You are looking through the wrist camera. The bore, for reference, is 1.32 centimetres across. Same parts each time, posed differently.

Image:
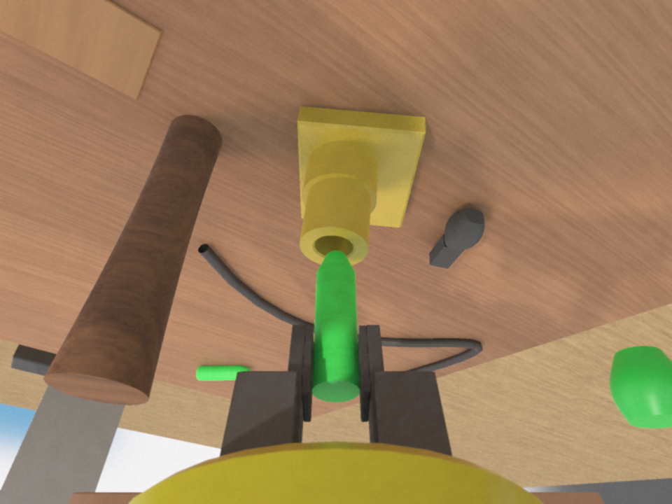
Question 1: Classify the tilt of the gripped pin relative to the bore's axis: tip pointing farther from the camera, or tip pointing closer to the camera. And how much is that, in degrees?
Farther, 9 deg
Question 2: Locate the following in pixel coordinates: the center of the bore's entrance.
(333, 248)

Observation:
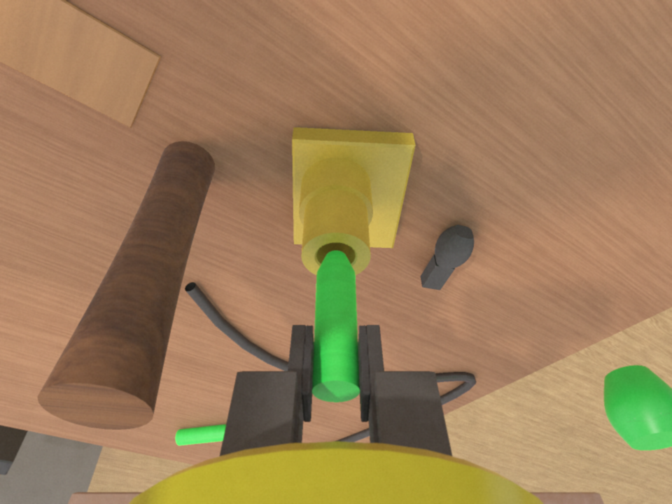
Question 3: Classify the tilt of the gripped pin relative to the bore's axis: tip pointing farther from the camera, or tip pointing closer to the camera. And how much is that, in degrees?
0 deg
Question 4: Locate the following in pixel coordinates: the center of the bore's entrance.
(335, 257)

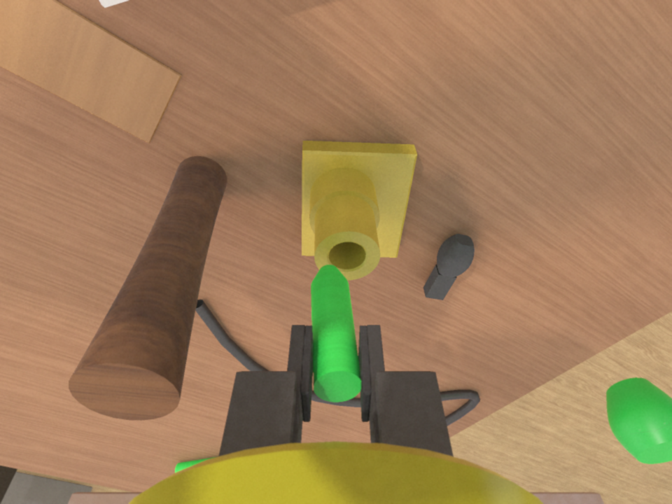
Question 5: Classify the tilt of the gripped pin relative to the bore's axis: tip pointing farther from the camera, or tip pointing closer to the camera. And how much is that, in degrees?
Farther, 6 deg
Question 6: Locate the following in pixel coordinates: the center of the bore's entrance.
(347, 257)

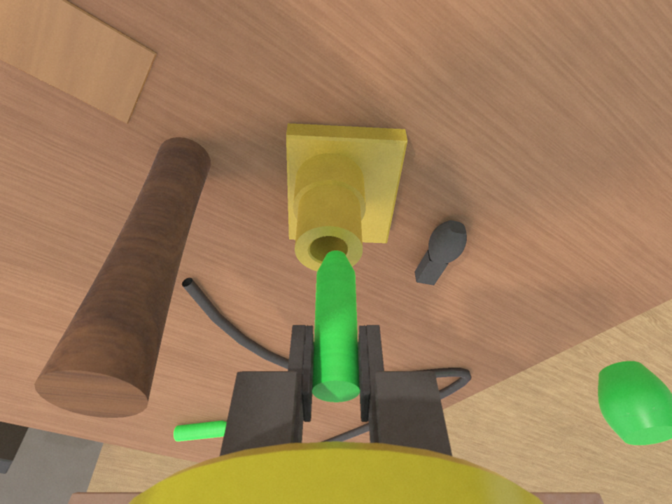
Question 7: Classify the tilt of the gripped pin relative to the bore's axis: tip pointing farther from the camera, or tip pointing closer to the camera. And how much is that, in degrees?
0 deg
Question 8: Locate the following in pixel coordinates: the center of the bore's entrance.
(328, 250)

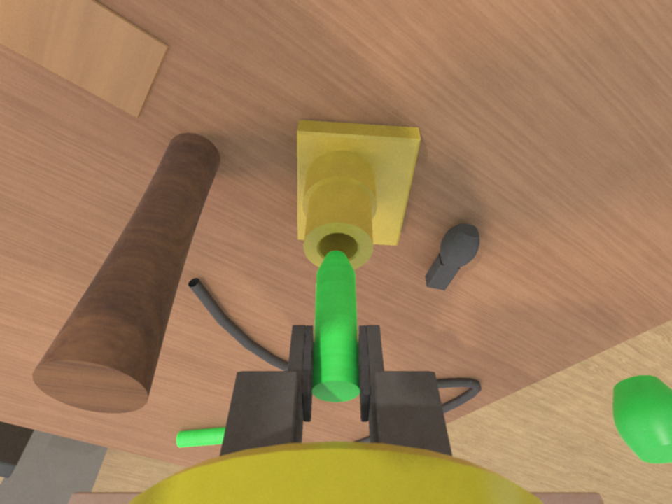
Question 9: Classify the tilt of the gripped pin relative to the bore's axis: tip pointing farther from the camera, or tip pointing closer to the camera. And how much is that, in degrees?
Closer, 1 deg
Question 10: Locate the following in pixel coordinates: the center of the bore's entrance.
(338, 248)

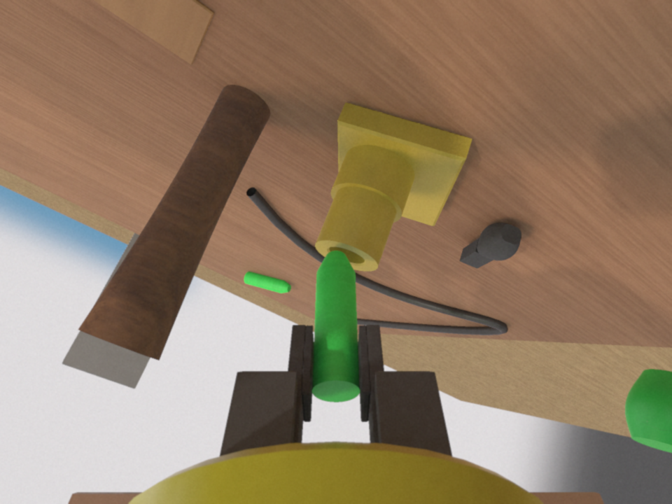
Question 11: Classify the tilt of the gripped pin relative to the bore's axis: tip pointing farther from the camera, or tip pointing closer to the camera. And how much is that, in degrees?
Farther, 26 deg
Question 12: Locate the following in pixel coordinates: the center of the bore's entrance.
(346, 256)

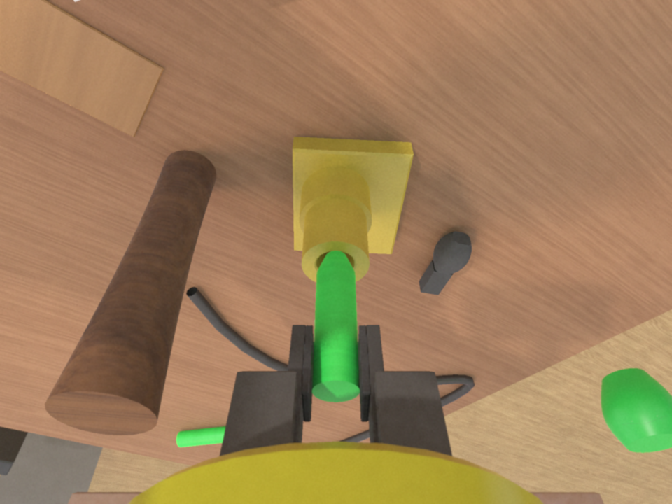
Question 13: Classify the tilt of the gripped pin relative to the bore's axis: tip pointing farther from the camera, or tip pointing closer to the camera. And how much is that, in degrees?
0 deg
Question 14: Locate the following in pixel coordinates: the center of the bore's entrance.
(335, 265)
